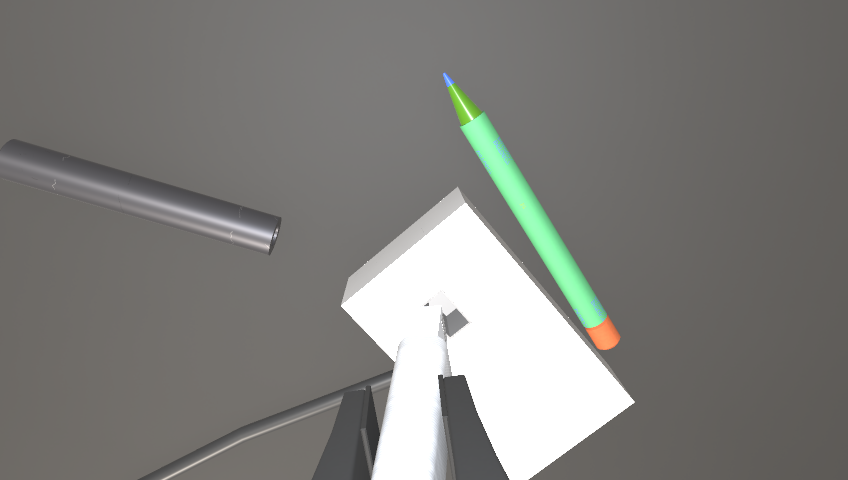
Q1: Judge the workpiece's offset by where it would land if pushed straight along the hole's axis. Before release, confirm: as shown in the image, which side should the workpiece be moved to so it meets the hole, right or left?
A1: Right
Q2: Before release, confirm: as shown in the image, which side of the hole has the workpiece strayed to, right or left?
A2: Left
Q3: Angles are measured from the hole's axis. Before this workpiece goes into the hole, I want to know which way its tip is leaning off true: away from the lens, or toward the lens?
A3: Toward the lens
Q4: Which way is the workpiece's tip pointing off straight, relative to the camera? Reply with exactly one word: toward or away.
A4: toward
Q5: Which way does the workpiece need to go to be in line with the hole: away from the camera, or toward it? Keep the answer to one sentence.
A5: It needs to go away from the camera.
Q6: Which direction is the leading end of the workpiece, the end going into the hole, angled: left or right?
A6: right
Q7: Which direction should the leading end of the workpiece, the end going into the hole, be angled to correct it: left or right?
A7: left
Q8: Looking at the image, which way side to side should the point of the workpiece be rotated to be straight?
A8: Left
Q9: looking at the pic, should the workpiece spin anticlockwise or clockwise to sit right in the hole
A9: anticlockwise
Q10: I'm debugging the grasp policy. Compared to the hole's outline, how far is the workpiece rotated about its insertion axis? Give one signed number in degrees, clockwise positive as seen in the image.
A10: 32°
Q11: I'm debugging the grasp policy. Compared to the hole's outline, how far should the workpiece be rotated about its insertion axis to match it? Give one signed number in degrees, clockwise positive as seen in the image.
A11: -32°
